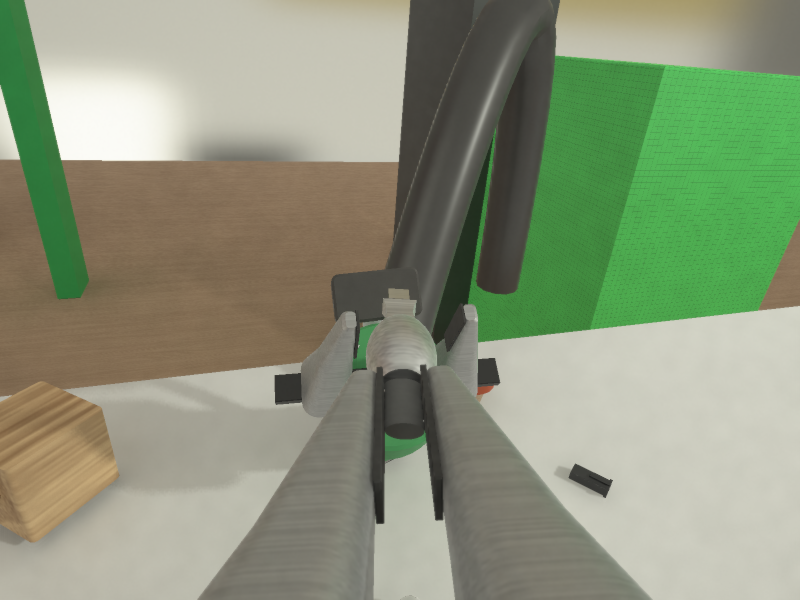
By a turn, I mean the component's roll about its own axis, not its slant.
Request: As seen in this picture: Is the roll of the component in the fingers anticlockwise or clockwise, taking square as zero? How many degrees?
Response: clockwise, 7 deg
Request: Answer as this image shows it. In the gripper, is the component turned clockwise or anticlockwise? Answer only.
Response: clockwise
